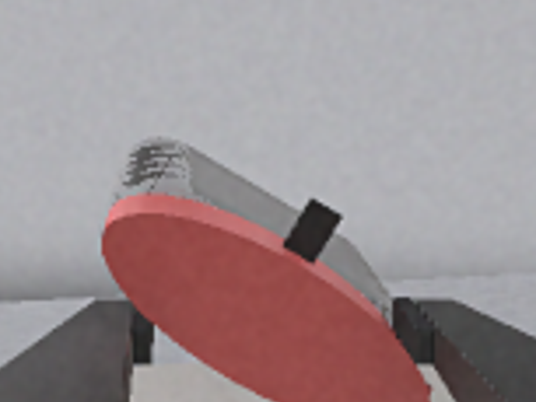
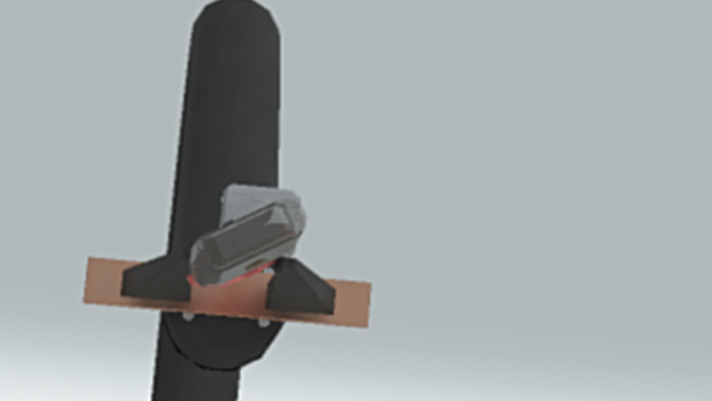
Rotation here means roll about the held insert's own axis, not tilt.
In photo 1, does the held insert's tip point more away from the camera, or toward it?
Away
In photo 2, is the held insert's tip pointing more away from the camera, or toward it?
Toward
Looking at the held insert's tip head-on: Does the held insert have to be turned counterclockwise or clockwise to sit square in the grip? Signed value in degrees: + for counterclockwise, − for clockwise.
-31
